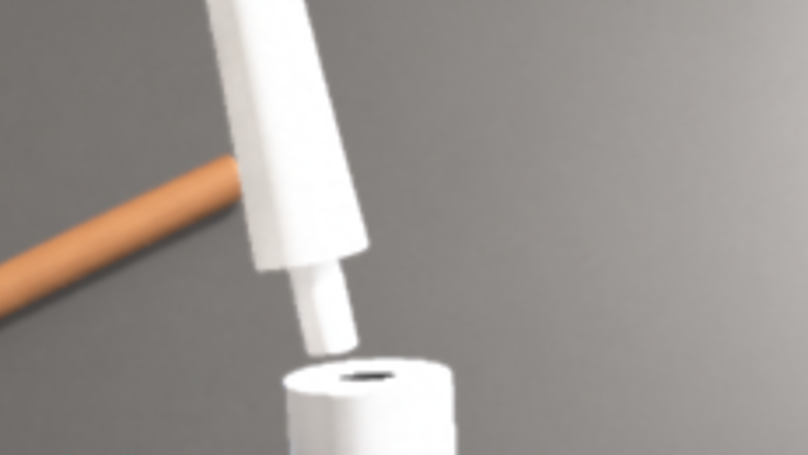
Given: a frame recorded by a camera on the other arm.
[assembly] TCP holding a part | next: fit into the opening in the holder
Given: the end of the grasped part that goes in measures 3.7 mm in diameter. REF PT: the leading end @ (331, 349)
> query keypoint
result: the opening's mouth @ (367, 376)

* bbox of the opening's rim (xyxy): [337, 370, 397, 382]
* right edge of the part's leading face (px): (355, 344)
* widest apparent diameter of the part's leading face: 48 px
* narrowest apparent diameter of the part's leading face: 8 px
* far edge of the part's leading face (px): (331, 345)
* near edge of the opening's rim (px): (368, 382)
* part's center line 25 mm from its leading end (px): (259, 26)
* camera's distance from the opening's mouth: 10.8 cm
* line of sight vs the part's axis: 81°
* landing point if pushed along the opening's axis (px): (332, 354)
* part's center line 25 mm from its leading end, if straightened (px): (312, 19)

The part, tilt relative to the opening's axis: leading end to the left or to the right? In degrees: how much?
right, 9°

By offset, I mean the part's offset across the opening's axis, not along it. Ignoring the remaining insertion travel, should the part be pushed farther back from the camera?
No.

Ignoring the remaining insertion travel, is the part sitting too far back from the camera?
Yes.
